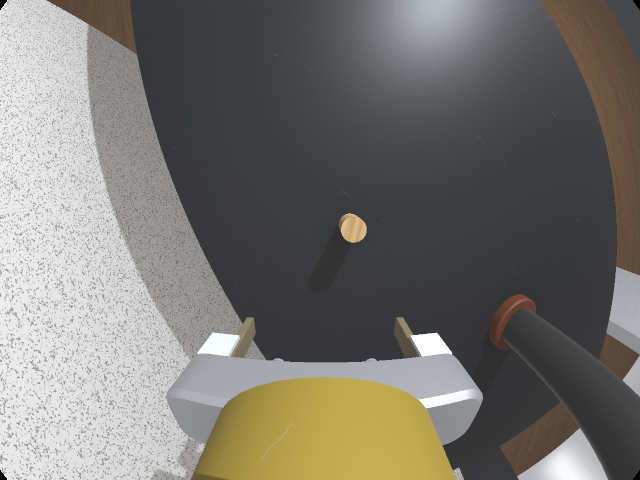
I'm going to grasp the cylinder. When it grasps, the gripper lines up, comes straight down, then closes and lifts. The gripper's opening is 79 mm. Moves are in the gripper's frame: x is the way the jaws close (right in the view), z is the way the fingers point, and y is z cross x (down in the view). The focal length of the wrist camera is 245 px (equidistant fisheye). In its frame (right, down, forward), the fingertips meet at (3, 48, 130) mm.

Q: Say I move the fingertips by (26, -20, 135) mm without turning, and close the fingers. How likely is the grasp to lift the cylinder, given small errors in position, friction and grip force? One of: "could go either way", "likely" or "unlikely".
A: unlikely
